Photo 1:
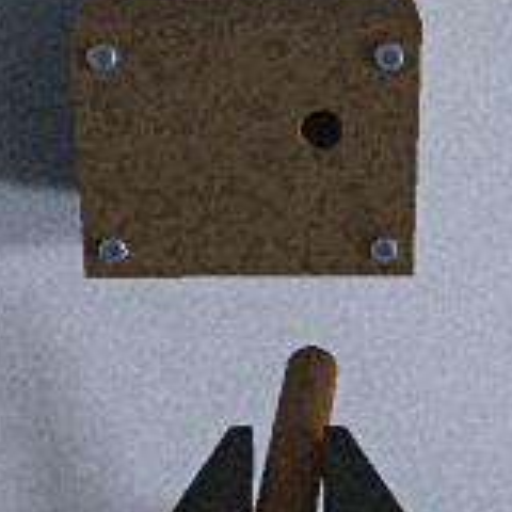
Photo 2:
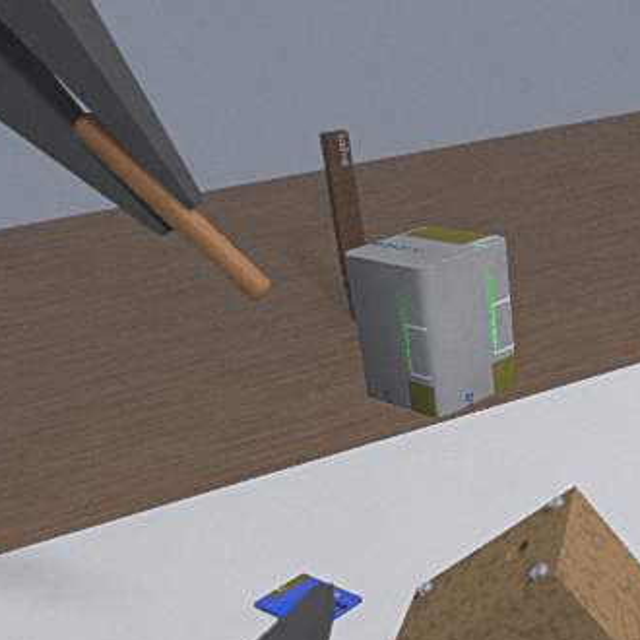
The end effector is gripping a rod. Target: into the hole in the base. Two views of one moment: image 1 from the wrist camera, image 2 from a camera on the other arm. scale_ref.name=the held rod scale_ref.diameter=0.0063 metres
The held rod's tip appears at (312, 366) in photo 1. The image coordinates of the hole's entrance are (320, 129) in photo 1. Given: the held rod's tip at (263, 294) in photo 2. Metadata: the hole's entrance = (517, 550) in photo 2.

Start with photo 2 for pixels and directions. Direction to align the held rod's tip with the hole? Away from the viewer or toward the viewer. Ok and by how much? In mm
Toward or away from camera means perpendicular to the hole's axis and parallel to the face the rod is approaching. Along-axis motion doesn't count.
Away, 3.4 mm

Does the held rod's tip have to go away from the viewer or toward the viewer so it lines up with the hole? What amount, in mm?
Away, 3.4 mm

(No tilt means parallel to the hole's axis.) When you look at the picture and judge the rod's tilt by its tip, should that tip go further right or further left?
The tip should go further left.

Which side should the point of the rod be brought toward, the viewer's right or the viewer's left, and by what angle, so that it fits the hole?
The viewer's left, 5°

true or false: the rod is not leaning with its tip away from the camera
true

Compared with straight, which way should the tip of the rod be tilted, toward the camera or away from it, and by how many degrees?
Away from the camera, 2°
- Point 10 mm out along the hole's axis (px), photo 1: (321, 145)
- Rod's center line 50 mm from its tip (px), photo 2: (85, 125)
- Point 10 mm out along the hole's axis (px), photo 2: (493, 522)
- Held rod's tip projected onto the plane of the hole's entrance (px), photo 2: (506, 565)
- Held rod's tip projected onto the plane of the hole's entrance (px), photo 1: (305, 159)
